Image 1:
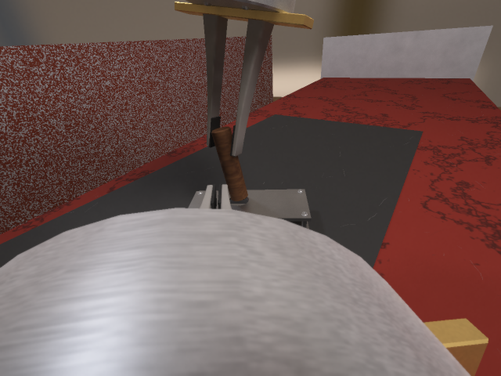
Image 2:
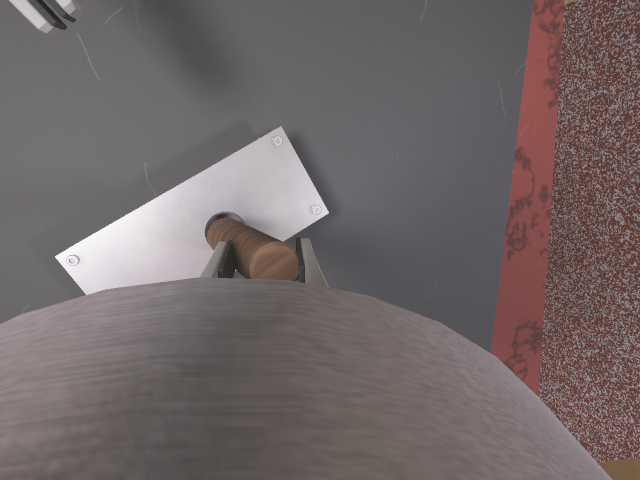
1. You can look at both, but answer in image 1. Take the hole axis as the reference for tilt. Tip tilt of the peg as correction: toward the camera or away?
As correction, the tip should be tilted 7° away from the camera.
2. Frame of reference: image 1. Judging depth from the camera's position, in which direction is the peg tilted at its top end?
Away from the camera's position
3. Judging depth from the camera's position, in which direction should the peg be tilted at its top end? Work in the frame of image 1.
Toward the camera's position
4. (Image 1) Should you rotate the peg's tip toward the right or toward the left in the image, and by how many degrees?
Toward the left, 9°
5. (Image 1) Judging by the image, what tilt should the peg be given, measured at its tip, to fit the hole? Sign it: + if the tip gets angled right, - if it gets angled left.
-9°
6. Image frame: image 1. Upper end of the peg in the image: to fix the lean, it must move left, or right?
right
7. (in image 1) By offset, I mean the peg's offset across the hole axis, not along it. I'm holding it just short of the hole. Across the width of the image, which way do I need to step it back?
To the left.
